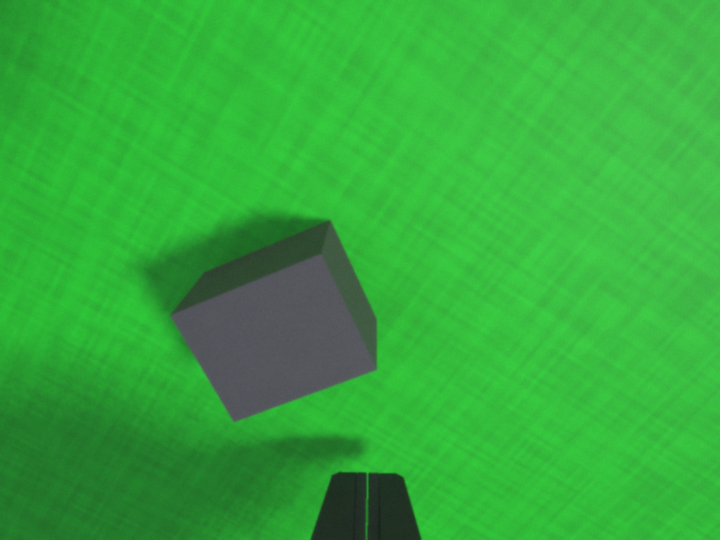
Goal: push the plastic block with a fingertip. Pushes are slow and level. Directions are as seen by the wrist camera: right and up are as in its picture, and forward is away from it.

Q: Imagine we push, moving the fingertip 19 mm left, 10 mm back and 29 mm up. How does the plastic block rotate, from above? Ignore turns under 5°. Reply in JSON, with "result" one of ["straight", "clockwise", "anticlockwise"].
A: {"result": "clockwise"}

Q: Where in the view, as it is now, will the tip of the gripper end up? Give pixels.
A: (262, 340)

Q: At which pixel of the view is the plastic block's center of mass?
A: (283, 317)

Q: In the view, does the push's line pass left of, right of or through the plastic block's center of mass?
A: Left of it

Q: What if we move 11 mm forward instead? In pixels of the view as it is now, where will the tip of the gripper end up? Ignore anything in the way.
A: (366, 461)
